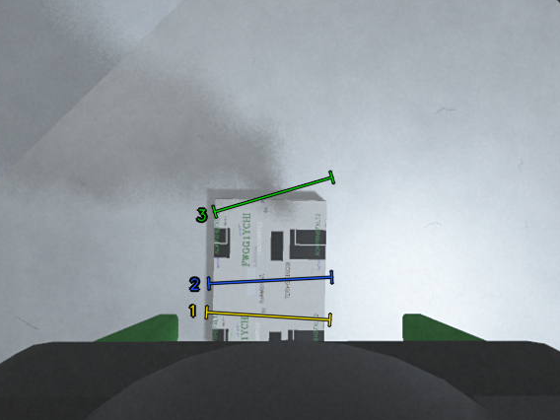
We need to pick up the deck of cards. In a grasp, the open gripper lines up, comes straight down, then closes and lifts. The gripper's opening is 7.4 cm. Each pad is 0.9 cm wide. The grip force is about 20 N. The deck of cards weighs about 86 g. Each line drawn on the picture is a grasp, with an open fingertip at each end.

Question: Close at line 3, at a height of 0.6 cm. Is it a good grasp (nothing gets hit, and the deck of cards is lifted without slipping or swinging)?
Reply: No
